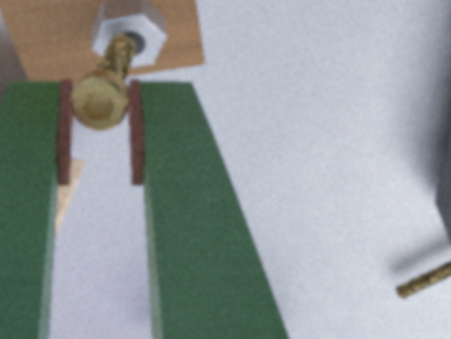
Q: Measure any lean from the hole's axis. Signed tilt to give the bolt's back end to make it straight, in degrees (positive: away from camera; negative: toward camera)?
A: +26°
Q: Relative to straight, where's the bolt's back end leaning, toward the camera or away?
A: It's leaning toward the camera.
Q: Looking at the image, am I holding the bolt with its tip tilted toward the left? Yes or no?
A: No
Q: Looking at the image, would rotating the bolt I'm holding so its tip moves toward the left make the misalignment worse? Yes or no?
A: No
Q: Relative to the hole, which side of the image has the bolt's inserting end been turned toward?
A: Right
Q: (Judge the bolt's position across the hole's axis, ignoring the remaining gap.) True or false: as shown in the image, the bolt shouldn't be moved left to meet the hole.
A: True
